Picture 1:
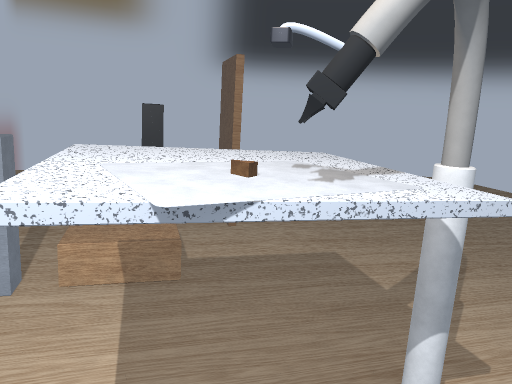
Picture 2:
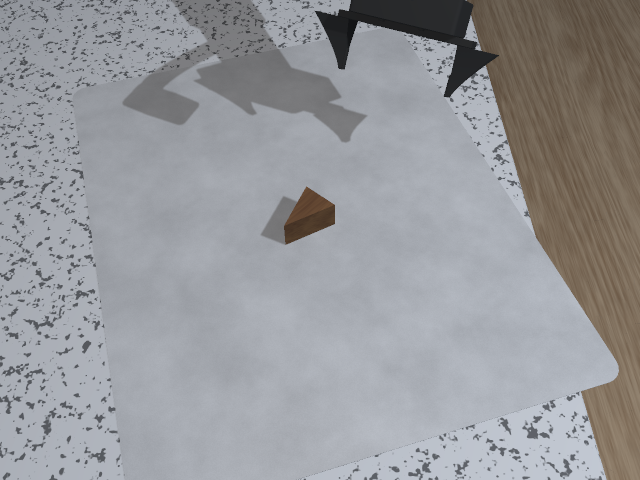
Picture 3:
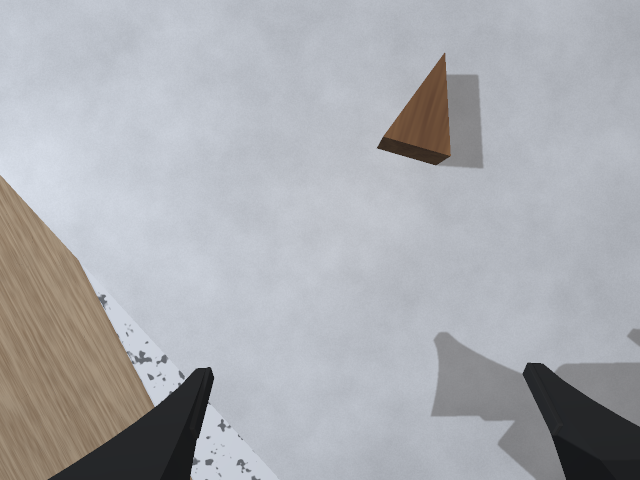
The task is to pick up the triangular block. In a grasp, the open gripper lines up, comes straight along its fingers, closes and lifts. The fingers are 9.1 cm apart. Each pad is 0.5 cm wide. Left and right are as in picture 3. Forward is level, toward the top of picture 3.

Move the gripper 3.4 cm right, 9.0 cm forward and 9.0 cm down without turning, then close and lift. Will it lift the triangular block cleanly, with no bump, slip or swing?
Yes
